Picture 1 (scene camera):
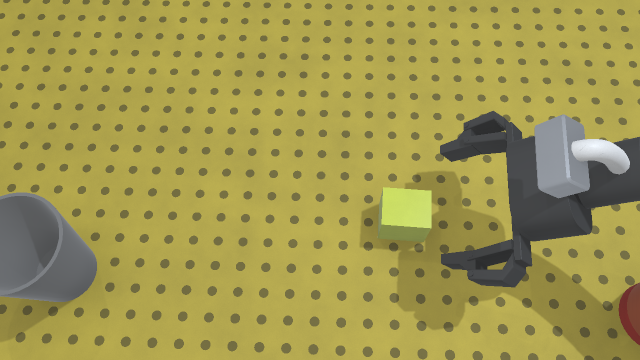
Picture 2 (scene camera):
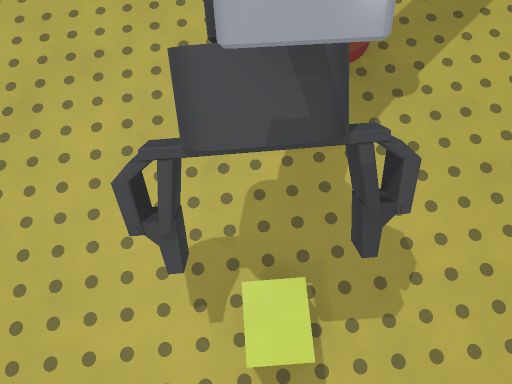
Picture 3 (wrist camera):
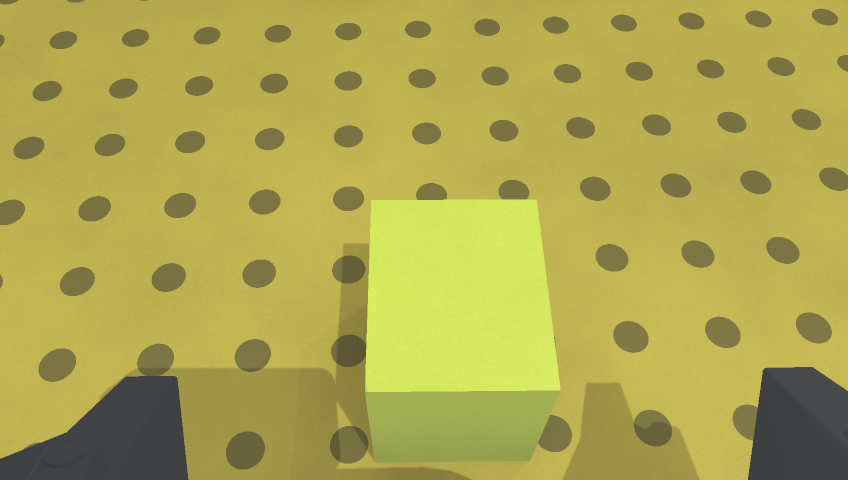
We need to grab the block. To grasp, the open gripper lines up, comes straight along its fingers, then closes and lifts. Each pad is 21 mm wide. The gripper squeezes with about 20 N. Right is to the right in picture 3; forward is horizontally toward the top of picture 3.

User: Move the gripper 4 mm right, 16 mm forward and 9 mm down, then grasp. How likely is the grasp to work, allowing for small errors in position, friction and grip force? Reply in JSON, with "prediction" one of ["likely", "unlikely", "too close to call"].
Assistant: {"prediction": "too close to call"}

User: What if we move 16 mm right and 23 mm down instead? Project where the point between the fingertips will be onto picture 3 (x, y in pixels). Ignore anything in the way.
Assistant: (545, 472)

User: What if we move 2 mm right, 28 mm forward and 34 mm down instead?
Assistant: (467, 359)
